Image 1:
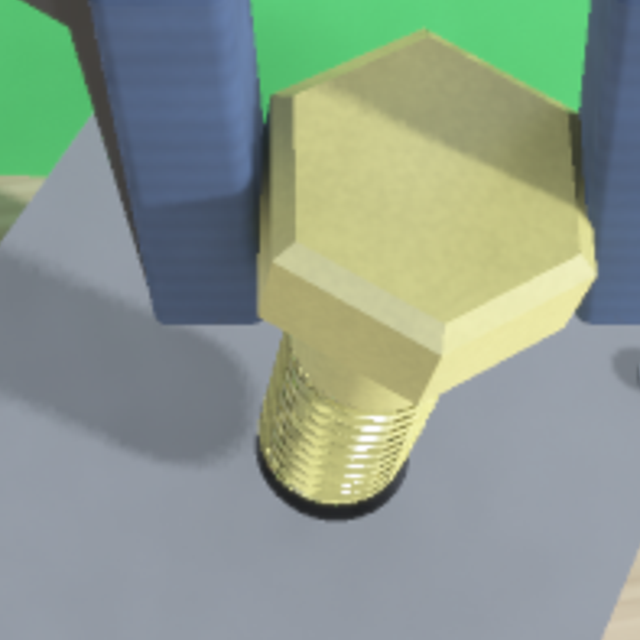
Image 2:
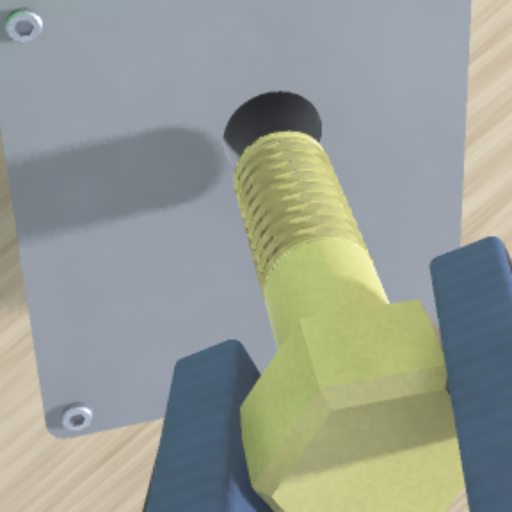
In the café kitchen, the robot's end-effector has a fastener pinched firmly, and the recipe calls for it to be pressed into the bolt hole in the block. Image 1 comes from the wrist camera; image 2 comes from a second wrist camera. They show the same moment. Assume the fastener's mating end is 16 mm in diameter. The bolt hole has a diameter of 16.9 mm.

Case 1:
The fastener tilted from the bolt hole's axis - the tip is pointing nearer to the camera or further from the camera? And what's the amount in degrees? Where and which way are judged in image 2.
nearer, 1 degree
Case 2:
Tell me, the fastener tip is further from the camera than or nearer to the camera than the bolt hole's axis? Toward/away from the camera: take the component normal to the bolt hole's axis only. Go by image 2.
further
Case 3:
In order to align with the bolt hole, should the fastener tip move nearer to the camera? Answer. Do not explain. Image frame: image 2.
yes
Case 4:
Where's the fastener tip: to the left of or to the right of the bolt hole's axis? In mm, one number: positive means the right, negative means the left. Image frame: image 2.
-0.8
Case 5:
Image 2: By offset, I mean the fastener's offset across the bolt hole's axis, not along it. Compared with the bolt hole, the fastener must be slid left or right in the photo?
Right
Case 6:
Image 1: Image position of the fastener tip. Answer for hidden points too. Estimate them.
x=333, y=434
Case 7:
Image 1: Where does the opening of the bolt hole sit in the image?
x=333, y=446
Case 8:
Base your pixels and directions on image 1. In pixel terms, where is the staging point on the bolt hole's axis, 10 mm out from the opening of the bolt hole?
x=348, y=410
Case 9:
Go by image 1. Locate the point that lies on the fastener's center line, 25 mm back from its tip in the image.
x=372, y=337
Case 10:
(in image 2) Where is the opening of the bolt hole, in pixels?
x=273, y=135
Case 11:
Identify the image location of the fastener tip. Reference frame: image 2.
x=280, y=170
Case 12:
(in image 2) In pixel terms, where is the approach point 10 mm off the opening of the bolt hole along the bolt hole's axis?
x=285, y=170
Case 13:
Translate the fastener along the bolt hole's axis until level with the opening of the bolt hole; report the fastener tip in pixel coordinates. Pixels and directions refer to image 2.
x=271, y=145
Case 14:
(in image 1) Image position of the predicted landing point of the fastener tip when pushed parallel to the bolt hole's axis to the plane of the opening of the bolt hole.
x=322, y=459
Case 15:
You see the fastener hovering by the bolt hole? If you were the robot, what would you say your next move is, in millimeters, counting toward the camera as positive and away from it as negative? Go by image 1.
-1.9 mm
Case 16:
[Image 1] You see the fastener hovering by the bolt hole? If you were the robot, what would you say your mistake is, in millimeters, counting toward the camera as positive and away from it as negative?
+1.9 mm
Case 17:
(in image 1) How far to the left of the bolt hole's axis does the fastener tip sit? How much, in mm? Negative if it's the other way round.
0.5
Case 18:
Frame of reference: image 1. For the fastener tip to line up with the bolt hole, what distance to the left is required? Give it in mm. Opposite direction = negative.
-0.5
